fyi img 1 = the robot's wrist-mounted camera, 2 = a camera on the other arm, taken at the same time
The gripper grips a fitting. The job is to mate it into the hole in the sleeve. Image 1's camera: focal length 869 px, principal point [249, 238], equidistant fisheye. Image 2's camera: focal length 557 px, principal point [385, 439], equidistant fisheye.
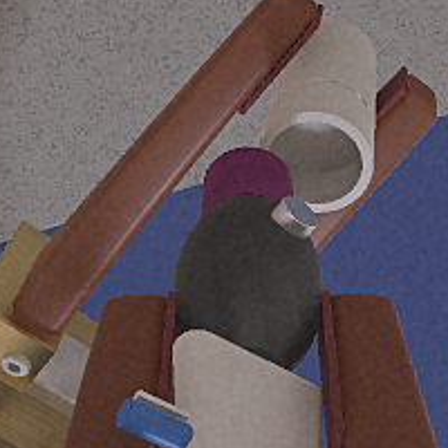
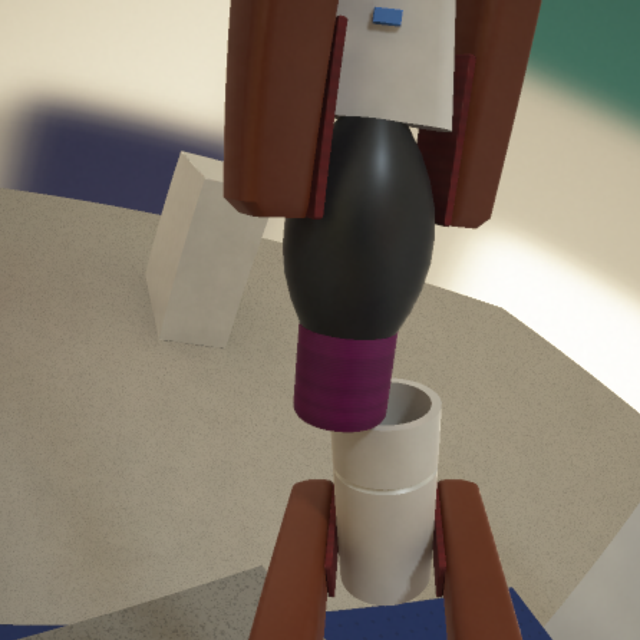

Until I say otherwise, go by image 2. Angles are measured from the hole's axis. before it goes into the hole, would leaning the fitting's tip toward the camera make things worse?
yes
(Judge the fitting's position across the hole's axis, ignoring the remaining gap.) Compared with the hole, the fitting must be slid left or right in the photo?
Right
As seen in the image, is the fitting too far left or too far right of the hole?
Too far left
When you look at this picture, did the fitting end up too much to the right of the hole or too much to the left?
left
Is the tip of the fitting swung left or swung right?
It's swung left.
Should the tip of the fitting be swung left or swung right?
It should be swung right.
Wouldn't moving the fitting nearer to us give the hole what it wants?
No
